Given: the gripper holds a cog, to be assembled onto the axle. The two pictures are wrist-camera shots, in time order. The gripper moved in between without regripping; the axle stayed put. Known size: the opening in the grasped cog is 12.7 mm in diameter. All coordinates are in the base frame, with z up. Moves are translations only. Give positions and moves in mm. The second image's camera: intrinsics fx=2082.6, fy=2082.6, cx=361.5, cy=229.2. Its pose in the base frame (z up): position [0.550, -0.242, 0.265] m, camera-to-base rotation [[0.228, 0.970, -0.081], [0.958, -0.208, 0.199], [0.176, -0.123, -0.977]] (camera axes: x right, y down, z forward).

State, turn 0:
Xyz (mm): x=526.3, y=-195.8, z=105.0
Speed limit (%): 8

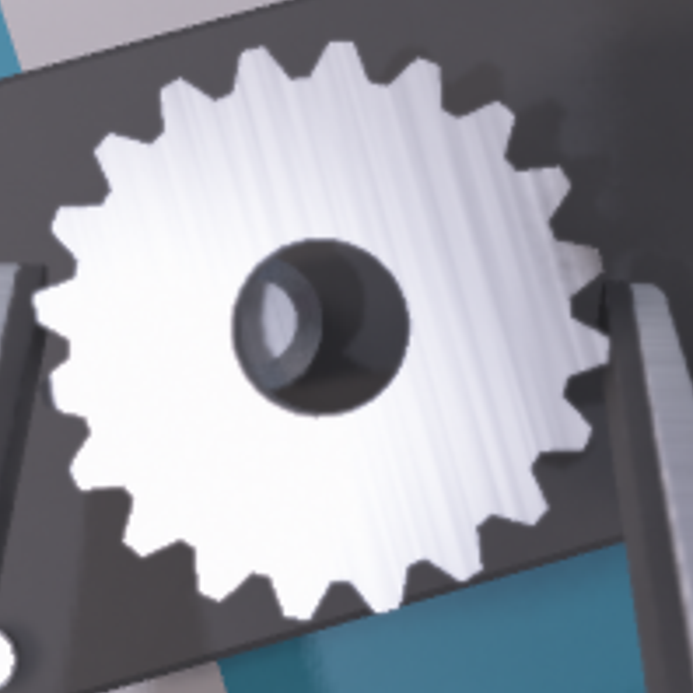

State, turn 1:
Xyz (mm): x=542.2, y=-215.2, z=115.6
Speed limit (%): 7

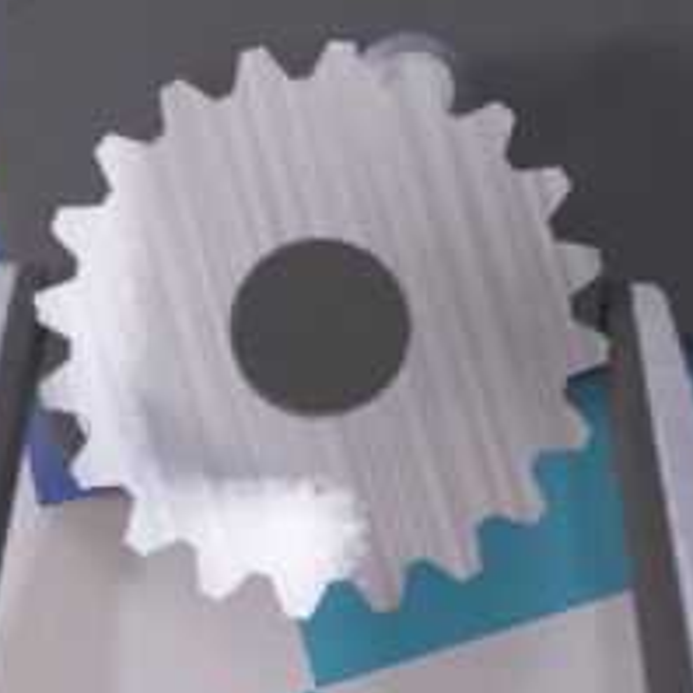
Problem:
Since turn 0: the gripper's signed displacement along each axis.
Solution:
x=15.9, y=-19.4, z=10.6
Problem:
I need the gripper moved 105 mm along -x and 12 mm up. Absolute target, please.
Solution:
x=437.2, y=-215.2, z=127.6
